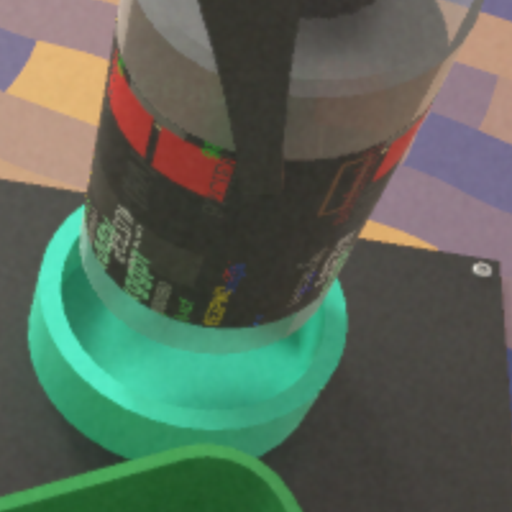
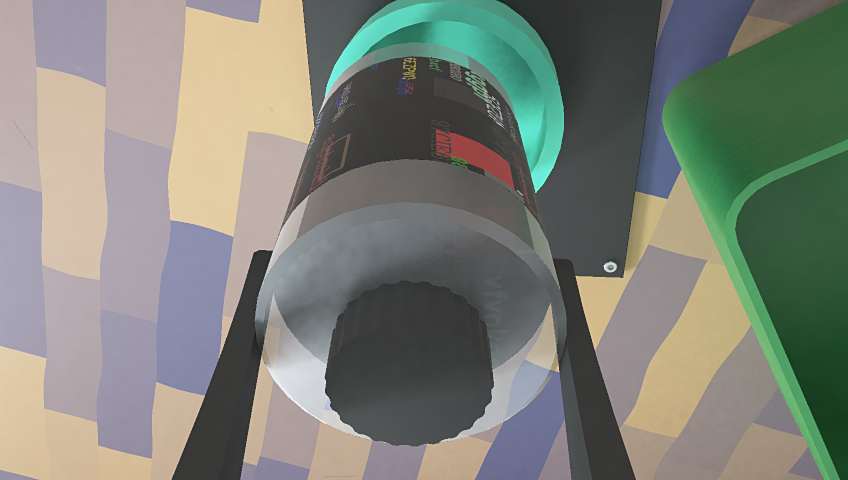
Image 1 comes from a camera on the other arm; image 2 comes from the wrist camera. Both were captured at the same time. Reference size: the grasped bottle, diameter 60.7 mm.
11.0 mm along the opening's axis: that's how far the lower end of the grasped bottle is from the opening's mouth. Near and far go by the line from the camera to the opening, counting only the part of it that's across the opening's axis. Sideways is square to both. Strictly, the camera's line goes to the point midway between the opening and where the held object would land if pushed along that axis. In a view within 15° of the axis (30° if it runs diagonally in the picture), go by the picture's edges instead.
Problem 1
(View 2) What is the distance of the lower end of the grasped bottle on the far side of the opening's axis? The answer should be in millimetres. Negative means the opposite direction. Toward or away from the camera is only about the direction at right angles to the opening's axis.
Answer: 1.7
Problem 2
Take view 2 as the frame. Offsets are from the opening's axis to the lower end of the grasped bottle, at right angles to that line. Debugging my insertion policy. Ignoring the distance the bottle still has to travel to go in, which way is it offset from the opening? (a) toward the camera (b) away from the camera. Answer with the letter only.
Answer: b
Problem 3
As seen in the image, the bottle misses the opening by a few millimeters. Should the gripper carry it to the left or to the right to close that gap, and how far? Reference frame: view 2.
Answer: To the right, 6.4 mm
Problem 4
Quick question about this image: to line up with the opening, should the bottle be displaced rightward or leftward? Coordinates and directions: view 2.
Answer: It should be displaced rightward.
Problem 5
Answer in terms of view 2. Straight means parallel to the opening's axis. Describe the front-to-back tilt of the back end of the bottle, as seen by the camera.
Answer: Leaning away from the camera
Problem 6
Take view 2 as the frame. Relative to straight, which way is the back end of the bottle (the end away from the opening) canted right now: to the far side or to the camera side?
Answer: Far side
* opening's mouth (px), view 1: (191, 296)
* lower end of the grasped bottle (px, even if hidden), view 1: (204, 249)
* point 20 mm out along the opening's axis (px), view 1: (212, 247)
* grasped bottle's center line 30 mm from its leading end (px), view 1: (229, 175)
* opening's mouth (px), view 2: (441, 126)
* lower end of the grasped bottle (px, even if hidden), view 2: (417, 139)
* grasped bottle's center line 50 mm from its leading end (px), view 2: (414, 224)
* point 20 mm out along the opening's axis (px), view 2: (436, 150)
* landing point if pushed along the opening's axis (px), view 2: (421, 126)
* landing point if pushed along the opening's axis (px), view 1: (193, 275)
